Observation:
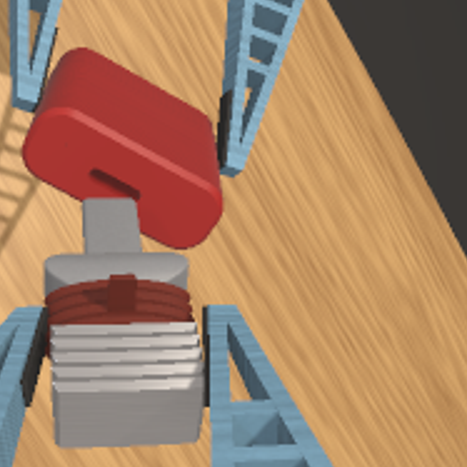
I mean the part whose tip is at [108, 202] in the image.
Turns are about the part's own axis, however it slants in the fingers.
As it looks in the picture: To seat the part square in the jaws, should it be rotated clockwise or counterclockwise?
Counterclockwise
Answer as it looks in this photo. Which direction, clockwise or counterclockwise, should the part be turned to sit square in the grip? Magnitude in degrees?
Counterclockwise, 7°
